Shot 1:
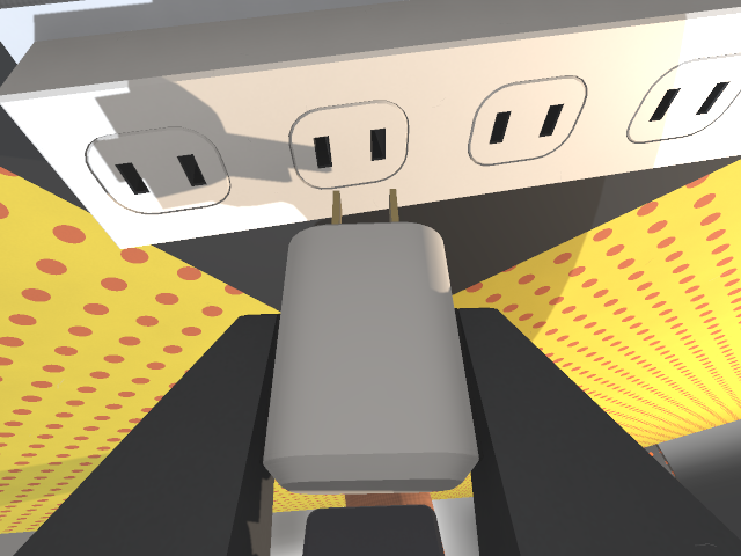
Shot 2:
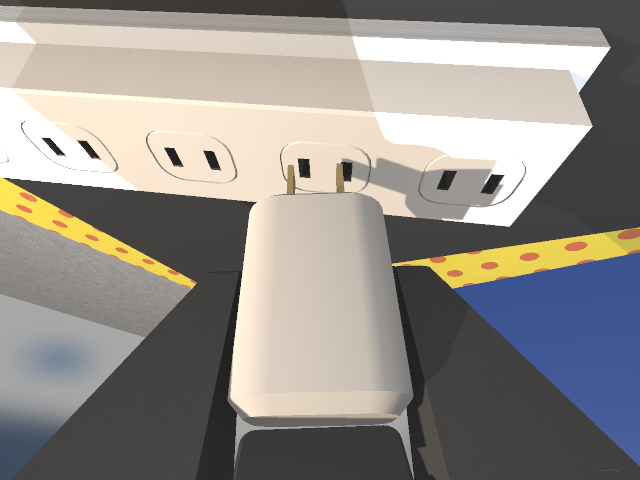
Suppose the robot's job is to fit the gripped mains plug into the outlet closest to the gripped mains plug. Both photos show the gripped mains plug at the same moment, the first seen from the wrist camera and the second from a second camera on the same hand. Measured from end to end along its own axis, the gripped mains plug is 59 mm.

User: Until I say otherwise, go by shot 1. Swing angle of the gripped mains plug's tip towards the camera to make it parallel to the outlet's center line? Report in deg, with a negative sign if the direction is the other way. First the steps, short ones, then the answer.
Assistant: If it were straight, the gripped mains plug would be seen about 43° from end-on
It's seen about 45° from end-on
Its back end leans 45 - 43 = 2° further from the camera, so its tip points nearer to the camera
So: -2

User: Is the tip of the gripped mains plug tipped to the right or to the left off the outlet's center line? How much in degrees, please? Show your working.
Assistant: Tip at (365, 198)
50 mm back along its center line: (370, 422)
If it were straight, that would be at (421, 412)
The difference has a component of 52.3 px to the left
At about 6.3 px/mm, that's 52.3 / 6.3 = 8.3 mm
Its back end leans asin(8.3 / 50) = 10° that way, so its tip points to the right
So: Right, 10°

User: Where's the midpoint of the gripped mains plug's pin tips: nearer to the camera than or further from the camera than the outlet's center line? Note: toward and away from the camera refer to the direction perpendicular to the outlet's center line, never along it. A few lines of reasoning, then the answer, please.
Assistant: Shot 1: tip at (365, 198), outlet at (350, 148)
Shot 2: tip at (315, 171), outlet at (325, 170)
Let g be the gap along the axis, d the offset away from shot 1's camera, and s the offset to the right in shot 1
s ≈ 0.3 mm
In shot 1 it looks 11.4 mm out along the axis: 0.59 g + 0.81 d = 11.4
In shot 2 it looks 0.9 mm out along the axis: 0.74 g - 0.65 d + 0.19 s = 0.9
Solving: g = 8.2 mm, d = 8.1 mm
So: Further
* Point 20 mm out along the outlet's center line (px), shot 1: (366, 209)
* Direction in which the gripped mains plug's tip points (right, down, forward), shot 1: [-0.02, -0.83, 0.56]
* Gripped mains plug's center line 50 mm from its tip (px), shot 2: (319, 364)
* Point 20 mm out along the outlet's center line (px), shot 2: (315, 224)
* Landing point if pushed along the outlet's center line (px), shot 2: (319, 150)
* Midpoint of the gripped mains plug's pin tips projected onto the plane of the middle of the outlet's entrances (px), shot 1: (359, 175)

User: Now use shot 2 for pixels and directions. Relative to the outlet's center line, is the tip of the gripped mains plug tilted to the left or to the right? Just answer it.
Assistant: Left

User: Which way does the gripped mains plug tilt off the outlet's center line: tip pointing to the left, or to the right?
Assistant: Left
